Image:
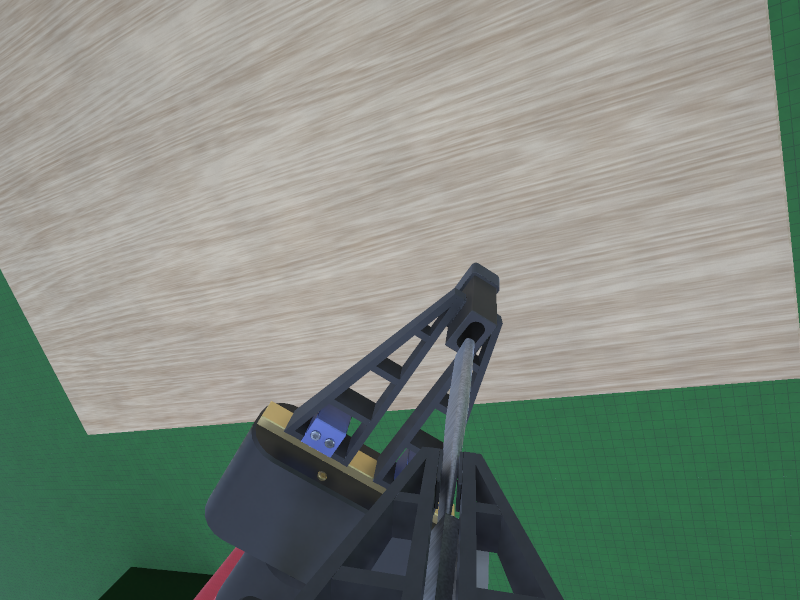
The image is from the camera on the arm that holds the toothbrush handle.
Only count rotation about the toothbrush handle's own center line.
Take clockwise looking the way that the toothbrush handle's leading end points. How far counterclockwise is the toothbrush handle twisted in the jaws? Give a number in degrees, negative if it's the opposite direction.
-23

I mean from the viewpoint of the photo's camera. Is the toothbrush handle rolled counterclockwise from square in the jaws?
No

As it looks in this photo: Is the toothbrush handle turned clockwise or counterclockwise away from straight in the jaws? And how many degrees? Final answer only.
Clockwise, 23°
